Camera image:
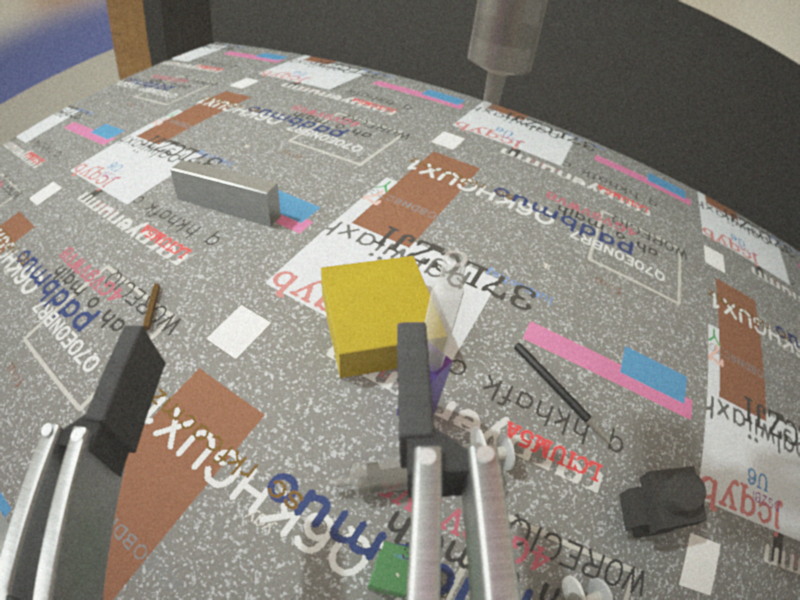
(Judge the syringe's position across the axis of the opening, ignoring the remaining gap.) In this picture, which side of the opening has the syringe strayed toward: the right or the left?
It has strayed toward the left.

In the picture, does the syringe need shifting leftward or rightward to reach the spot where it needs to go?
It needs shifting rightward.

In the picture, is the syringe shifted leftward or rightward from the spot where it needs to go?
It's shifted leftward.
